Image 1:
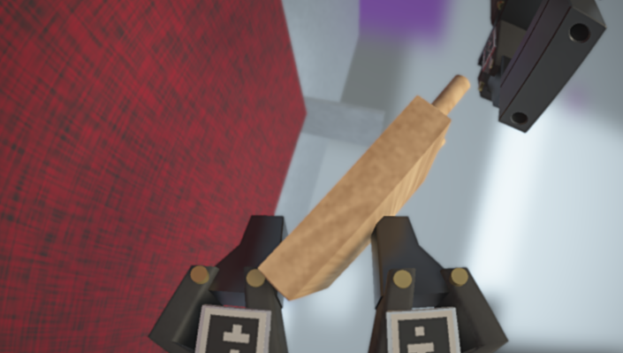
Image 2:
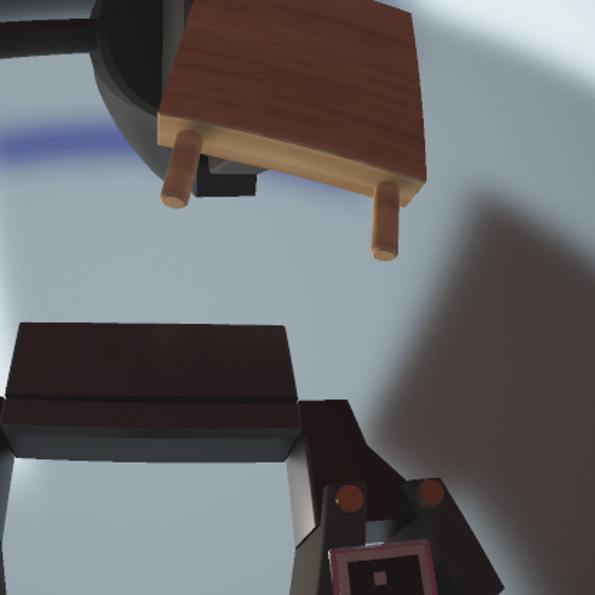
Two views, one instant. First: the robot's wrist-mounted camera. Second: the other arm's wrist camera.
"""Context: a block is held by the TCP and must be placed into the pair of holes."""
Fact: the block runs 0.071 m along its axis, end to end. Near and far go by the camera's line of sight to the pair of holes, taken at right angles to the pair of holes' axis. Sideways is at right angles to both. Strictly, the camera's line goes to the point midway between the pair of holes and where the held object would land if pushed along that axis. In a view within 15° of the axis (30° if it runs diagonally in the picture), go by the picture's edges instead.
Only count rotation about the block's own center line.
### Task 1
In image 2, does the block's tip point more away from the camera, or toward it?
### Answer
toward
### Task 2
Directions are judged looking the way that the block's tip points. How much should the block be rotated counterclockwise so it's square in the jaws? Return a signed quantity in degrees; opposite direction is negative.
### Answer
-12
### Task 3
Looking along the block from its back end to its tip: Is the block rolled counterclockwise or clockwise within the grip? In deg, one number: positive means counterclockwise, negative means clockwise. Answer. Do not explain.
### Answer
12
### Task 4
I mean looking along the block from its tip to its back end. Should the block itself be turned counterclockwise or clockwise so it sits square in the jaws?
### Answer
counterclockwise
